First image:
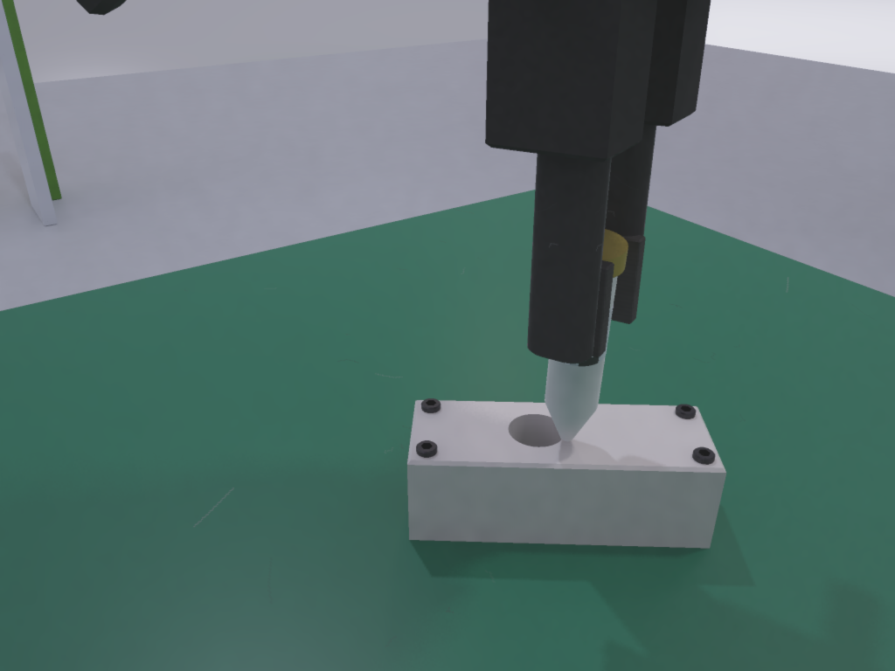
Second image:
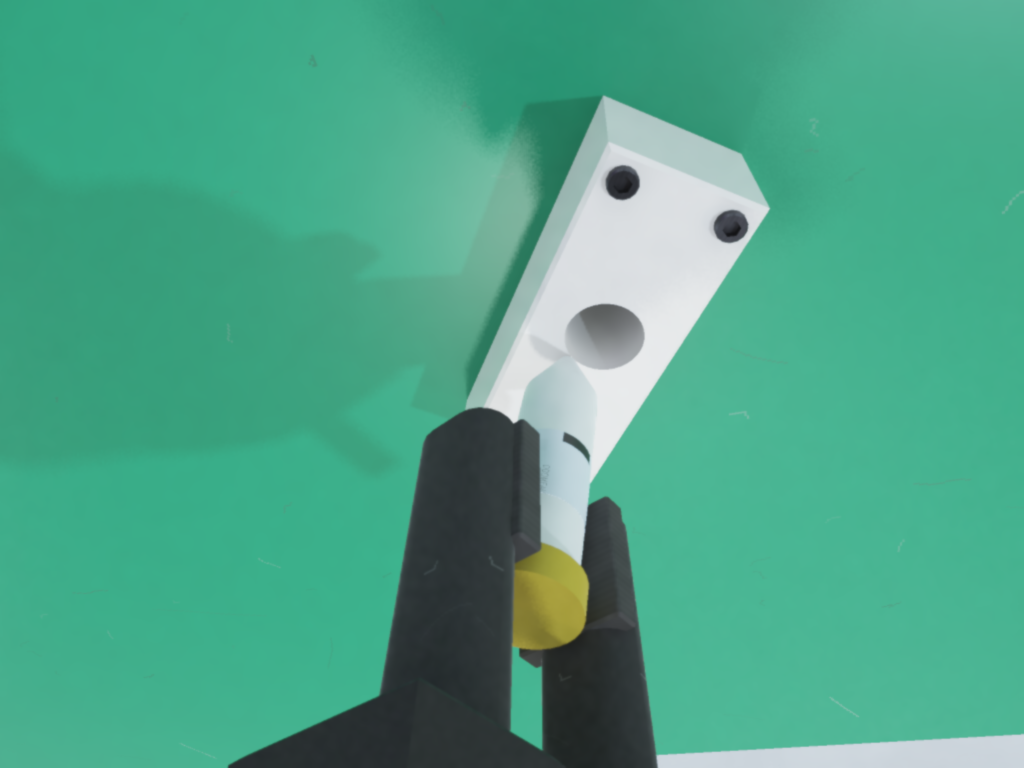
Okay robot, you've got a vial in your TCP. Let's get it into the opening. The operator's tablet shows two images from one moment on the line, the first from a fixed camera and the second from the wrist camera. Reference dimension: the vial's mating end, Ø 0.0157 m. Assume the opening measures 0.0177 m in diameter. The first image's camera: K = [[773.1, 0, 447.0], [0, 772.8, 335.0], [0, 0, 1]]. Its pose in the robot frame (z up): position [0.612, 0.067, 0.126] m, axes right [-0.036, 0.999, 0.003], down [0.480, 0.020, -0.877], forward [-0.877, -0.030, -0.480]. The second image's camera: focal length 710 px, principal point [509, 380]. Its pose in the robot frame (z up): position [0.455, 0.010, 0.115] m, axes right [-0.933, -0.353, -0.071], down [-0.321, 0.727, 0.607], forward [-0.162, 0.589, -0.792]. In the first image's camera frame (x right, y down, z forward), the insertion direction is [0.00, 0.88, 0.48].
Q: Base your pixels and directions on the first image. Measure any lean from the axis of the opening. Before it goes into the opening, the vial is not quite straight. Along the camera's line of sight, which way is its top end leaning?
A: Toward the camera
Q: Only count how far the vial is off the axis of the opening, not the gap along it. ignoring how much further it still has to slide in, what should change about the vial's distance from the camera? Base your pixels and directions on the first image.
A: make it farther
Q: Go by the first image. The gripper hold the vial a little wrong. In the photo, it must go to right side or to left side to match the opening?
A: Left side
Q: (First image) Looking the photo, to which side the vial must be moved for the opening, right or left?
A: Left
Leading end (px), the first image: [566, 437]
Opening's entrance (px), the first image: [536, 430]
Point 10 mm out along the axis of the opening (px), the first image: [538, 403]
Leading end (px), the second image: [567, 363]
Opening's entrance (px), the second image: [604, 337]
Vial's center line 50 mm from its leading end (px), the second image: [537, 528]
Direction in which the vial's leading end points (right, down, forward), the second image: [0.16, -0.58, 0.80]
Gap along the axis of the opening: 1 mm
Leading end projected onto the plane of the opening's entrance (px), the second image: [567, 360]
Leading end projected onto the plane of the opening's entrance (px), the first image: [566, 440]
